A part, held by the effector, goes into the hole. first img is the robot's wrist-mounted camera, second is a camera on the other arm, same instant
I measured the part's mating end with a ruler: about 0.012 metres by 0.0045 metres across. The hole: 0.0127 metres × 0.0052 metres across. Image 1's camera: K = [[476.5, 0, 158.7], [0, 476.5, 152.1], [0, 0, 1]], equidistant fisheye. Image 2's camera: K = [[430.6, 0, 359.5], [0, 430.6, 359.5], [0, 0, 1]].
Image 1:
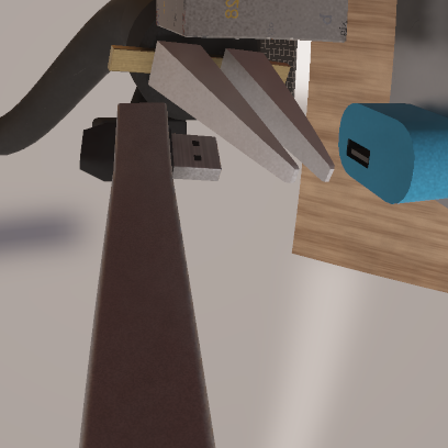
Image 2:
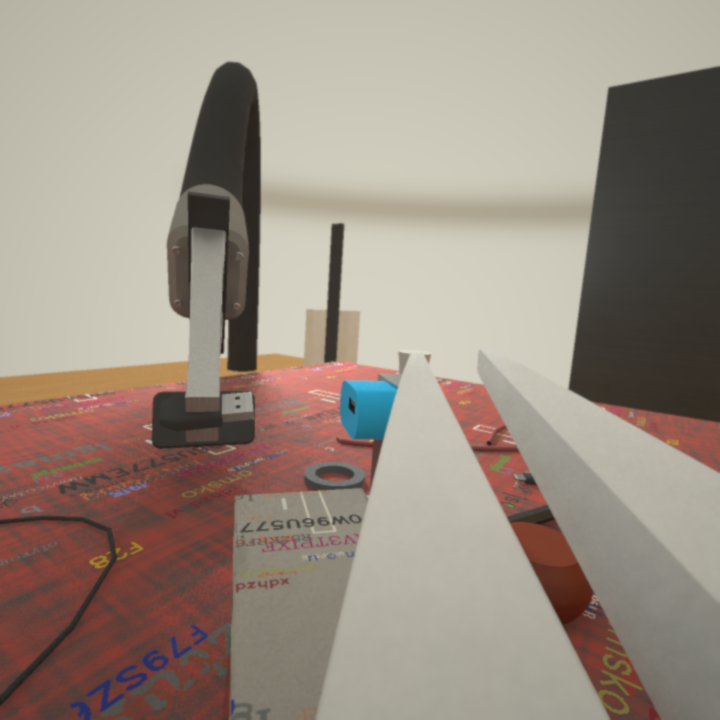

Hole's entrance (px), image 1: (357, 153)
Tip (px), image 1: (217, 158)
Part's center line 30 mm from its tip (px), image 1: (98, 150)
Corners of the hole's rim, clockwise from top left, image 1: (348, 137), (370, 150), (368, 169), (346, 155)
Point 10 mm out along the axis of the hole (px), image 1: (326, 154)
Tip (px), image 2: (252, 405)
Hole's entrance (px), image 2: (351, 405)
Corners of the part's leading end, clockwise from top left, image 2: (251, 391), (253, 411), (253, 419), (252, 400)
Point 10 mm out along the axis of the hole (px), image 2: (328, 405)
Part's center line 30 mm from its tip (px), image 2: (172, 412)
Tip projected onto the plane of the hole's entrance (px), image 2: (351, 406)
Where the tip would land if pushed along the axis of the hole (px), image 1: (357, 152)
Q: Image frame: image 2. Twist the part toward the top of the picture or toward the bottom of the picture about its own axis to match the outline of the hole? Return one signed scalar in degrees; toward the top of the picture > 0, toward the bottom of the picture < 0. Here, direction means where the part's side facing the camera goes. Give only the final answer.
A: 27
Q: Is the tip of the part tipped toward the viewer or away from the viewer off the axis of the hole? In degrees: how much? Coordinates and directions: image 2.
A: Away, 1°
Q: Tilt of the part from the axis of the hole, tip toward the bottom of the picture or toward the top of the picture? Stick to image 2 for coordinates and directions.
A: Up
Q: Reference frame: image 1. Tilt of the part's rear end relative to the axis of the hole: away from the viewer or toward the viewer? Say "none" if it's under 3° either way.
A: none
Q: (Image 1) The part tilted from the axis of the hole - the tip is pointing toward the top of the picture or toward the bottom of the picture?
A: Down
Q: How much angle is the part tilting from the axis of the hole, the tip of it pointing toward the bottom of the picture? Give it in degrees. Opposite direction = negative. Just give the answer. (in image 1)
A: 6
